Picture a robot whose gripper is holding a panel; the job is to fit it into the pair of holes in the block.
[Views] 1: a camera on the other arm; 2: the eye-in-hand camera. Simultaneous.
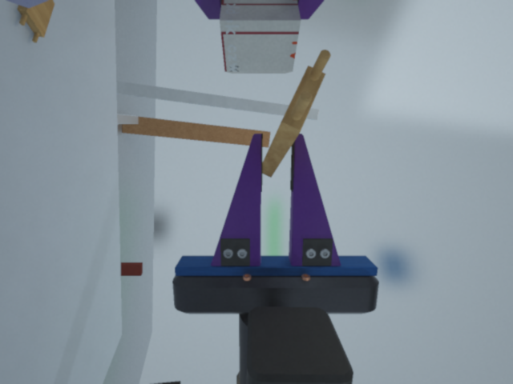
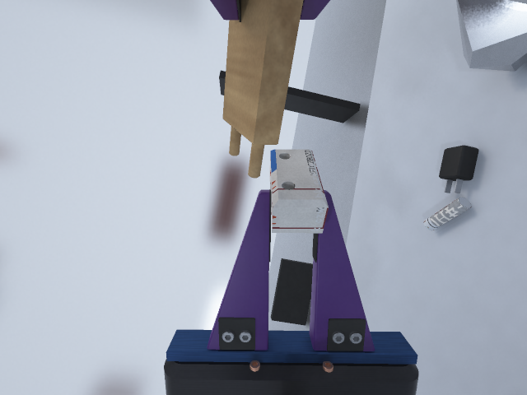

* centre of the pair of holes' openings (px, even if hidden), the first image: (268, 39)
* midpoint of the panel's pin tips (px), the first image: (316, 73)
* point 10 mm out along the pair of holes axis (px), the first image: (266, 65)
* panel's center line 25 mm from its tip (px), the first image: (295, 113)
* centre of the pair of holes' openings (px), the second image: (286, 169)
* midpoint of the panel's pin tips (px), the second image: (243, 164)
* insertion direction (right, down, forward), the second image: [0.00, 0.76, 0.65]
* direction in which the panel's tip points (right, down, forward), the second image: [-0.13, 0.88, 0.46]
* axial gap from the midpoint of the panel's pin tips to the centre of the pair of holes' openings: 0.77 cm
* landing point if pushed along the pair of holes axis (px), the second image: (243, 180)
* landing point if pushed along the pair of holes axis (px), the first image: (322, 52)
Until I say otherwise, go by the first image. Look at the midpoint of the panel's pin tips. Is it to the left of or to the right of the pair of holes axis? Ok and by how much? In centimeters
1.87 cm right
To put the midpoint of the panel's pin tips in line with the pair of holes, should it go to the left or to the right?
left
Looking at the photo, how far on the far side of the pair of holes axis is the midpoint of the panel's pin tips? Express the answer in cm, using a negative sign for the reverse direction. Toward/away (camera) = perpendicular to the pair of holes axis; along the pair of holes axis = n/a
-0.47
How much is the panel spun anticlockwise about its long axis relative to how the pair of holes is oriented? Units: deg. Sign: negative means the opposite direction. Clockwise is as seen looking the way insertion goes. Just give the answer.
+23.2
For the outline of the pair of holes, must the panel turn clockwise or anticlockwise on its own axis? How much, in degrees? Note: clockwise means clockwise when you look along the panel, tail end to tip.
23.2° clockwise
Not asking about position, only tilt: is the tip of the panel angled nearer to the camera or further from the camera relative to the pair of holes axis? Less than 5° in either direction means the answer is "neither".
nearer
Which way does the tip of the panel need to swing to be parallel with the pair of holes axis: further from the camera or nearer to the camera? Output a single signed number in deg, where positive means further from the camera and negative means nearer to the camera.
+11.6
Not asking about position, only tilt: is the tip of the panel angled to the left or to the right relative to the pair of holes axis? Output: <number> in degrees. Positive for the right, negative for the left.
+9.9
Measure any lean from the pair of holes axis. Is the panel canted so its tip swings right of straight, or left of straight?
Right
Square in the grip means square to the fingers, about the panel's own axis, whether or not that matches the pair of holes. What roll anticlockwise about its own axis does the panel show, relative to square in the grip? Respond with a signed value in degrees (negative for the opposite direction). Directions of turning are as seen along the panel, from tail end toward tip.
+24.2
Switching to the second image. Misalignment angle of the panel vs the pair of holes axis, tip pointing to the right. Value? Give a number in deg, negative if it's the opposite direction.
-7.6
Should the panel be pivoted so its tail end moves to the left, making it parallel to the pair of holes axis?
yes
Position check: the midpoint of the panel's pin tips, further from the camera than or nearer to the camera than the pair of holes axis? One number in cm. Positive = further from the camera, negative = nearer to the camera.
-0.82
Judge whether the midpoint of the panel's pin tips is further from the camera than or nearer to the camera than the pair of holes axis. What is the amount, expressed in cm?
0.82 cm nearer
